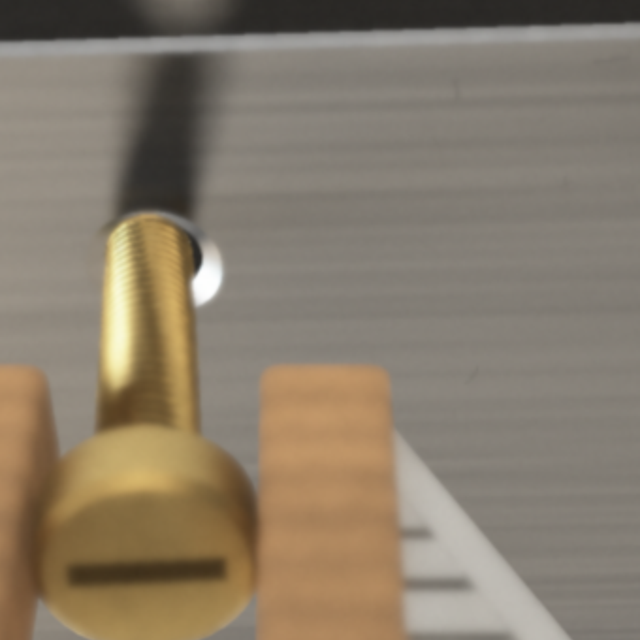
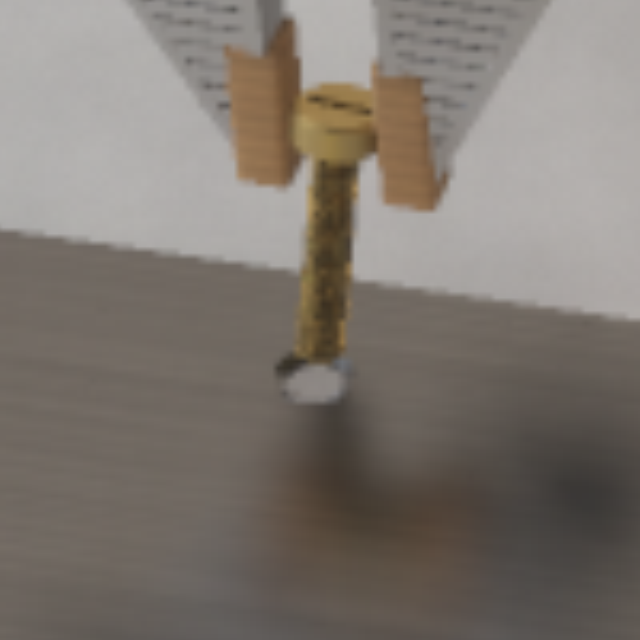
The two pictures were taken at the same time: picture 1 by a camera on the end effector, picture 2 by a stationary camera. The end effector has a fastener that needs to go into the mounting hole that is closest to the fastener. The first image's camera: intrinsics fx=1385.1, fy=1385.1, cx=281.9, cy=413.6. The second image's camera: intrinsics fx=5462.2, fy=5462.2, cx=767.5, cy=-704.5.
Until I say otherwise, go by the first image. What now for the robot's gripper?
Swing the fastener's back end 2.6 deg to the left and 12.2 deg away from the viewer, pivoting on its tip. Move the fastener 3 mm away from the viewer. Then guide it straight in.
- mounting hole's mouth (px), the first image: (153, 265)
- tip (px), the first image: (149, 250)
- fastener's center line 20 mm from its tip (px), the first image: (148, 413)
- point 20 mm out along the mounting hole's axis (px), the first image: (132, 476)
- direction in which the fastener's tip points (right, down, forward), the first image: [-0.08, -0.56, 0.82]
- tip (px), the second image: (319, 350)
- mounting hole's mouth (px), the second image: (313, 375)
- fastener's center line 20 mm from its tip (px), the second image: (331, 206)
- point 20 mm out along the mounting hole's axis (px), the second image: (301, 248)
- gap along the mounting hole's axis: 2 mm
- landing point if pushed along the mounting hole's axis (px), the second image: (320, 360)
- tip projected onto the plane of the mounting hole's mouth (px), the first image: (150, 236)
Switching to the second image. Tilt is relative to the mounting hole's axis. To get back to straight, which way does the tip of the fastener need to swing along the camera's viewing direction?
Away from the camera
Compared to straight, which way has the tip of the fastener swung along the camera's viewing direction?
Toward the camera
